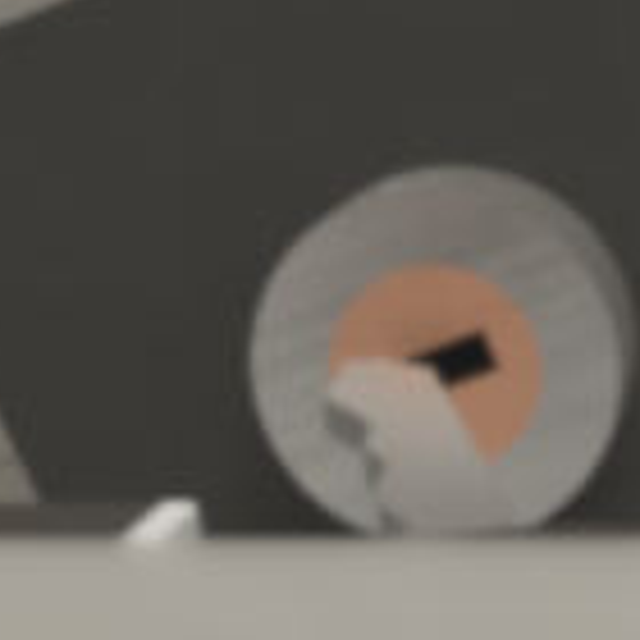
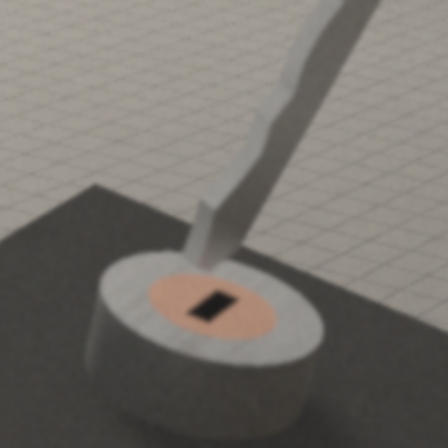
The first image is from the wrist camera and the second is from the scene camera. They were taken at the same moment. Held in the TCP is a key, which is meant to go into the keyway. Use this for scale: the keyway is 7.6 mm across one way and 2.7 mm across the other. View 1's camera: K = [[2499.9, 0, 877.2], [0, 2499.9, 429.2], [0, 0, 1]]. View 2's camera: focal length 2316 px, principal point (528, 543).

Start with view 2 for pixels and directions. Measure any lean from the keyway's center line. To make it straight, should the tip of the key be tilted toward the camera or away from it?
The tip should be tilted 12° away from the camera.
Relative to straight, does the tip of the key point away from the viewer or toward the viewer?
toward
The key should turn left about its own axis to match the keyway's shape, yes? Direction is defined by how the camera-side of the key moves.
No
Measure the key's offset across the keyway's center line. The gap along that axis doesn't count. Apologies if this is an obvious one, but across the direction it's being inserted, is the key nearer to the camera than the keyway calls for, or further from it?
nearer
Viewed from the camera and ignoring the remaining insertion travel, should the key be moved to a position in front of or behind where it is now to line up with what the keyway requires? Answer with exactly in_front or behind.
behind
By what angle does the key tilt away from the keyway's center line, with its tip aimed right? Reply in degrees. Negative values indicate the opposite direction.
-16
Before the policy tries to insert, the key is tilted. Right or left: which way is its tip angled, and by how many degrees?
Left, 16 degrees
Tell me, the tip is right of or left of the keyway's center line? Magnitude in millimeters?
Left, 2.7 mm
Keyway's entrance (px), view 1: (435, 370)
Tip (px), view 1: (364, 378)
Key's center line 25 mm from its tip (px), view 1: (429, 514)
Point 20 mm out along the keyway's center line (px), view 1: (366, 450)
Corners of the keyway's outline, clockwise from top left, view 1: (370, 372), (482, 328), (501, 368), (389, 412)
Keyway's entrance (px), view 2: (213, 306)
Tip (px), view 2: (195, 263)
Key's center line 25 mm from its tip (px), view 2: (320, 43)
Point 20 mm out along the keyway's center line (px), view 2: (256, 126)
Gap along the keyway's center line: 5.1 mm
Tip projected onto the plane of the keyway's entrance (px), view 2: (185, 309)
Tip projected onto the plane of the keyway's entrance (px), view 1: (382, 360)
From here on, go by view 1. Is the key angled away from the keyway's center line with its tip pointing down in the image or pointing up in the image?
Up
